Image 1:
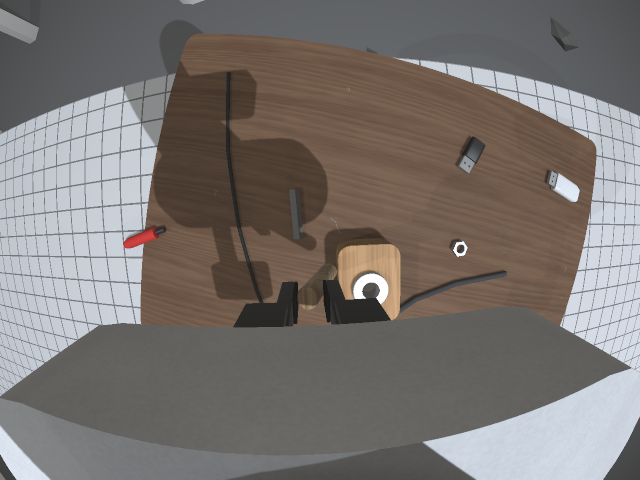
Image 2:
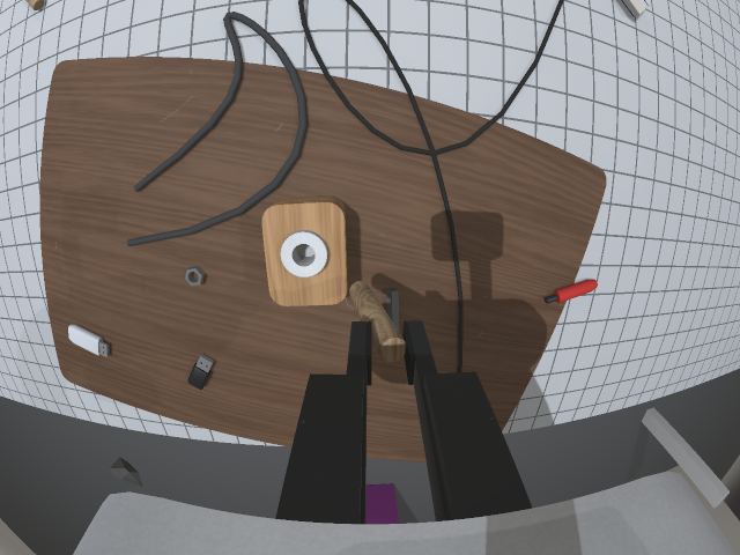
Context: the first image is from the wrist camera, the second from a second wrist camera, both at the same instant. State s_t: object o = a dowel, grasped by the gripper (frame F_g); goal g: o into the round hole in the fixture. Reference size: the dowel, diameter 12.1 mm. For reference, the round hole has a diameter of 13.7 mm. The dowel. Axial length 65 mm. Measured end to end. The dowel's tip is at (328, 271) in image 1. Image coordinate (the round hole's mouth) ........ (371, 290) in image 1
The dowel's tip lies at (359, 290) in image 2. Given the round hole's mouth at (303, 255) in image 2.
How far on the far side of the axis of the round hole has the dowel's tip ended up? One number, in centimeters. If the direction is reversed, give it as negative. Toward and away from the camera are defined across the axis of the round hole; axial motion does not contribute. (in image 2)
1.4

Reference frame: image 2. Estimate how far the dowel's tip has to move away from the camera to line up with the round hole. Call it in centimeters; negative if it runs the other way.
-1.4

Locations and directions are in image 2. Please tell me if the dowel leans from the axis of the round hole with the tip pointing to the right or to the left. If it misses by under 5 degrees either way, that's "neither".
left

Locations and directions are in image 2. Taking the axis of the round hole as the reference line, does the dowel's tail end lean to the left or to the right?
right
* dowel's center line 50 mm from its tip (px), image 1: (313, 290)
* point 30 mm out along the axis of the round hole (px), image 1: (377, 304)
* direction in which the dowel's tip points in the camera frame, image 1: [0.20, -0.12, 0.97]
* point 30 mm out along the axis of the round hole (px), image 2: (296, 272)
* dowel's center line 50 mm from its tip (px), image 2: (383, 333)
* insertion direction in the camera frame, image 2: [-0.06, -0.35, 0.94]
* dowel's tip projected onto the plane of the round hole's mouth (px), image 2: (359, 284)
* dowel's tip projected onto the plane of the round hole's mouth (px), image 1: (328, 268)
